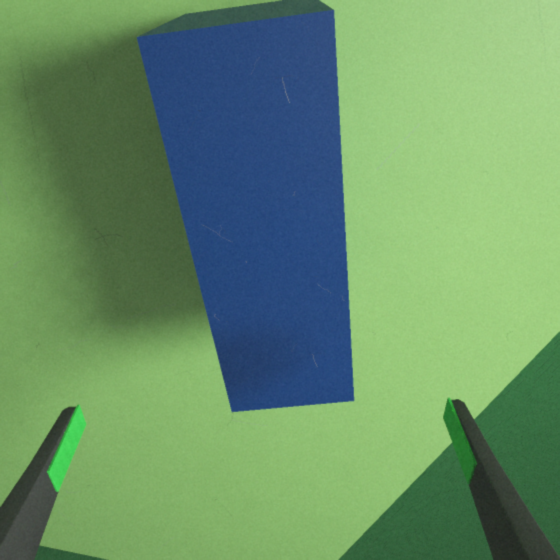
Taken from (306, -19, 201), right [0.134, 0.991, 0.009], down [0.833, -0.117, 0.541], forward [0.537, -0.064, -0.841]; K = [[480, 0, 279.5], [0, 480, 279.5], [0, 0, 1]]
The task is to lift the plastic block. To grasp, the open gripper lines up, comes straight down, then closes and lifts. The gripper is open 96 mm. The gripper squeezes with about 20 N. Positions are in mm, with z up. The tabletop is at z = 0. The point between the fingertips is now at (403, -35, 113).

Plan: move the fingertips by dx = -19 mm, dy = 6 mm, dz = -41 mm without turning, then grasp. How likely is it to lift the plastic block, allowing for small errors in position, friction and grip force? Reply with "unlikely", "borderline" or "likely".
borderline

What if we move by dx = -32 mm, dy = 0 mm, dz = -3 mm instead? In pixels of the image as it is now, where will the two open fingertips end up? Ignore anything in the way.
(39, 309) and (447, 301)

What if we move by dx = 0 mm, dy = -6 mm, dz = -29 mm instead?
(94, 345) and (397, 340)

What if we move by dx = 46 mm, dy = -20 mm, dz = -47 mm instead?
(115, 406) and (354, 401)

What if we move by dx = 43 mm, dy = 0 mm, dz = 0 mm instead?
(131, 507) and (437, 501)
